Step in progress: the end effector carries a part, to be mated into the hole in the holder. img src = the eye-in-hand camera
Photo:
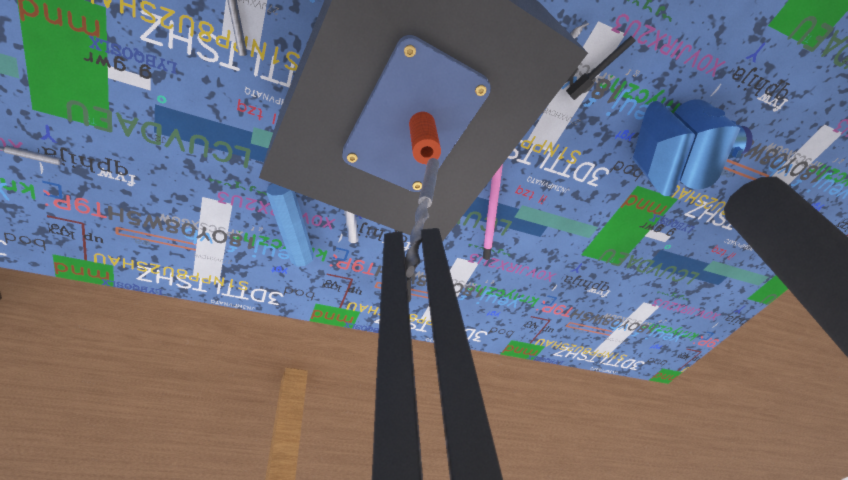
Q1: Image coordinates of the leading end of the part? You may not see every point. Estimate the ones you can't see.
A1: [433, 162]

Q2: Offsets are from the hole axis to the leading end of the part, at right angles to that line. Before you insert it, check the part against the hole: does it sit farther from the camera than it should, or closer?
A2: Closer

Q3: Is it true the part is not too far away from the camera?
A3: Yes

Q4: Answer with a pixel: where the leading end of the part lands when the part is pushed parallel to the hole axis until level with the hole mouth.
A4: [430, 147]

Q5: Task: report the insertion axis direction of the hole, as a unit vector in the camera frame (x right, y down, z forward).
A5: [-0.08, -0.66, 0.75]

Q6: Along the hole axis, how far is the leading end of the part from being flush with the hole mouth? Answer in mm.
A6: 13.7 mm

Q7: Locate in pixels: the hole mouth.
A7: [426, 152]

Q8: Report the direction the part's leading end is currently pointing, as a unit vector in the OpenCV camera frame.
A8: [0.12, -0.60, 0.79]

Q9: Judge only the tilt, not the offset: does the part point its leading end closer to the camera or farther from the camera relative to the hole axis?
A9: Farther

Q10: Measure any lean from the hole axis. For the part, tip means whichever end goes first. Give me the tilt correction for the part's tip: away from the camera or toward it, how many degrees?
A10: Toward the camera, 6.2°

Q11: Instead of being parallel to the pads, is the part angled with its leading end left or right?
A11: Right

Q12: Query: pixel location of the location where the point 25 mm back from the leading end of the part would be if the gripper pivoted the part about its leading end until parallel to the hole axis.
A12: [439, 196]
